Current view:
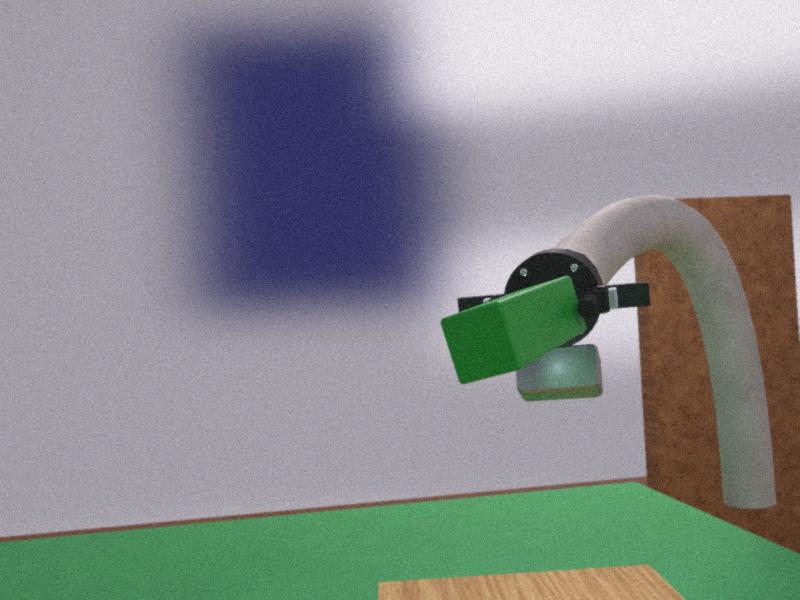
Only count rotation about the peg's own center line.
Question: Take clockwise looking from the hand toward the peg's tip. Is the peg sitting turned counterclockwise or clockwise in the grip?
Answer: clockwise

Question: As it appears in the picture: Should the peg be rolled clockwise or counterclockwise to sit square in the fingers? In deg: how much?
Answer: clockwise, 13 degrees

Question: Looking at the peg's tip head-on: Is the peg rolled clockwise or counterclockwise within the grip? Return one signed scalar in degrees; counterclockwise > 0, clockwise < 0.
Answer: 13
